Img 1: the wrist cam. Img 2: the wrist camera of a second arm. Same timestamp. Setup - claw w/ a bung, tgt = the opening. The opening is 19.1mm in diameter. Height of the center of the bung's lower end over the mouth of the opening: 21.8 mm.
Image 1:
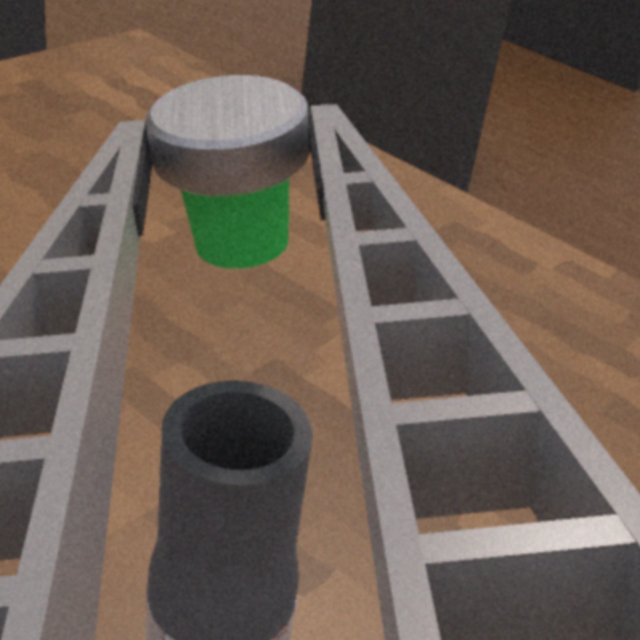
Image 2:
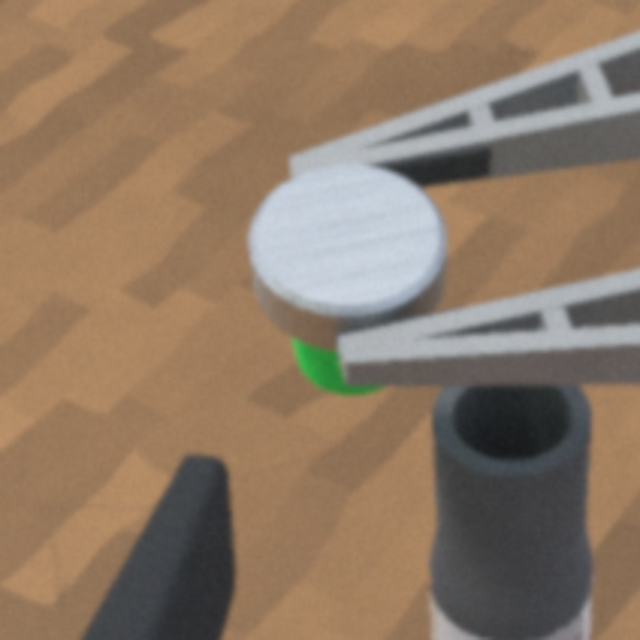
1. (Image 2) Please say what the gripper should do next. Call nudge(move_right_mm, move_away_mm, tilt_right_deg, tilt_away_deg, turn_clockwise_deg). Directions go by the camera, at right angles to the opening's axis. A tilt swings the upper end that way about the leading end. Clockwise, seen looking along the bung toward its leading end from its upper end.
nudge(23.6, 5.8, -2, 10, 0)
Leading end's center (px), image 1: [242, 242]
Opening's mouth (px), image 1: [237, 429]
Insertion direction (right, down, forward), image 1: [-0.12, 0.82, 0.55]
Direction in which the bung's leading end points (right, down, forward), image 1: [0.05, 0.82, 0.57]
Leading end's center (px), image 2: [353, 349]
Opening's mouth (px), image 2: [512, 415]
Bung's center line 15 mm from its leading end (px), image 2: [350, 285]
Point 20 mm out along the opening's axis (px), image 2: [512, 324]
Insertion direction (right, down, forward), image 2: [-0.03, 0.71, 0.70]
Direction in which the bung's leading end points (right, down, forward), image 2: [-0.08, 0.59, 0.81]
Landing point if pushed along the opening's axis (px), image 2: [362, 449]
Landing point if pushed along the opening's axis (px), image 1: [234, 340]
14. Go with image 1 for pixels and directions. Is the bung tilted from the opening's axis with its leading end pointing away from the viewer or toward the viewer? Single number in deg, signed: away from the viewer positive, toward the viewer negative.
1
